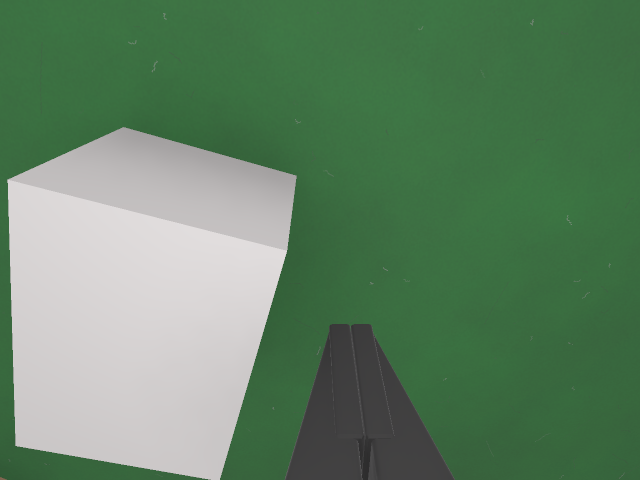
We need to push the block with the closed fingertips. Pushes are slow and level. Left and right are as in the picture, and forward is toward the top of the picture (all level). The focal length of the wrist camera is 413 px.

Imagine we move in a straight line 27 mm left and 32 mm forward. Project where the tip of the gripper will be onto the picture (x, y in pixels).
(239, 247)

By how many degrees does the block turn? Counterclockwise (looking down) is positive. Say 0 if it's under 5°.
29
